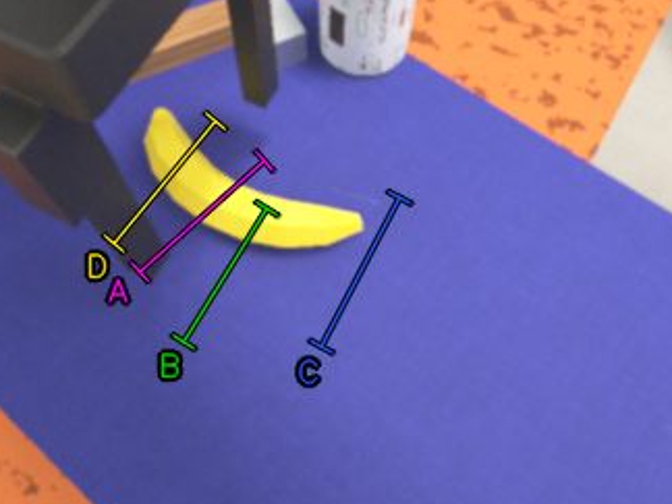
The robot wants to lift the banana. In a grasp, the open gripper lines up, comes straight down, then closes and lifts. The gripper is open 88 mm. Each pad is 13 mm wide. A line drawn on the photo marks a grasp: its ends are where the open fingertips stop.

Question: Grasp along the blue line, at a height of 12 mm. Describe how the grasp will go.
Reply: The fingers miss it, and close on air.
